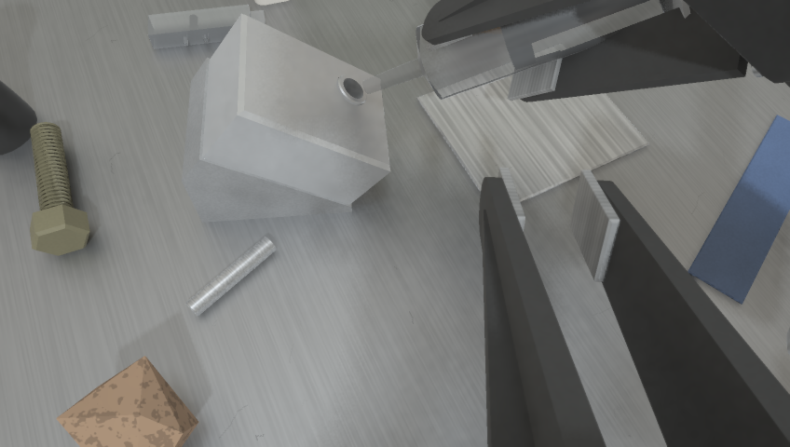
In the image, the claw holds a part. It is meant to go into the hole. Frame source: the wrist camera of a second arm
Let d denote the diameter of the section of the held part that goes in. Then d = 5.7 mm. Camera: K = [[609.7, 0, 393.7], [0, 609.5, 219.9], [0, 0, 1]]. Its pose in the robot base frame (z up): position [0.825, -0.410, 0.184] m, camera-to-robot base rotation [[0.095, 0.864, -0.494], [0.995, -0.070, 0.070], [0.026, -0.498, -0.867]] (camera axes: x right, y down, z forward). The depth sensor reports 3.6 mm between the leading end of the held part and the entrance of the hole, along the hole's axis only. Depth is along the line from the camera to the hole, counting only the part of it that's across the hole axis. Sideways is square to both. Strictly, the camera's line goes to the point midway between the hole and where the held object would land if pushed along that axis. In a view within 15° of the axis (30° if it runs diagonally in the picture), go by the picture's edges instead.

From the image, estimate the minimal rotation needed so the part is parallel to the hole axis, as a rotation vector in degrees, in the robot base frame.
[27, -1, 1]
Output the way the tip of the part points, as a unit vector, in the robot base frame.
[-0.02, -0.90, -0.43]
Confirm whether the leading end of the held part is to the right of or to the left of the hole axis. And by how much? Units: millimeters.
right, 2.5 mm
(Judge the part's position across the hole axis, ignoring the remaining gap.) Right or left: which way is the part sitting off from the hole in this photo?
right
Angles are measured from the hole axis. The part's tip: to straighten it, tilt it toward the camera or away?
Away, by 16°.
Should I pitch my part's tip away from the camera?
Yes.
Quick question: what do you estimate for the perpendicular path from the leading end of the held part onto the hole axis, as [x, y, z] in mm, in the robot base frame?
[-1.3, -1.7, 1.3]
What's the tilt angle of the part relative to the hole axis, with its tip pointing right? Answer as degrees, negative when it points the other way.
-23
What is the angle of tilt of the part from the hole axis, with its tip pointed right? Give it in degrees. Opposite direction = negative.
-23
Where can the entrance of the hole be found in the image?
(353, 88)
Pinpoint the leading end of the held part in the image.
(365, 87)
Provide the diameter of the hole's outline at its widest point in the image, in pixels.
25 px
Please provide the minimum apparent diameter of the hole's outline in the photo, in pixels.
14 px
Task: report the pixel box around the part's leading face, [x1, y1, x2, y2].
[362, 80, 368, 94]
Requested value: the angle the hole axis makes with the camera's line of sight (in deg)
54°
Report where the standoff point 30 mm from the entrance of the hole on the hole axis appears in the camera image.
(412, 28)
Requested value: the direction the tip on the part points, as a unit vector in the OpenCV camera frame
[-0.91, 0.26, 0.32]
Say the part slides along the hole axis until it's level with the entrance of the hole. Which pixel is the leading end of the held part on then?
(359, 93)
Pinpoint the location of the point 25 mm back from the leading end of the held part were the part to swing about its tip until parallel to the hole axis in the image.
(415, 38)
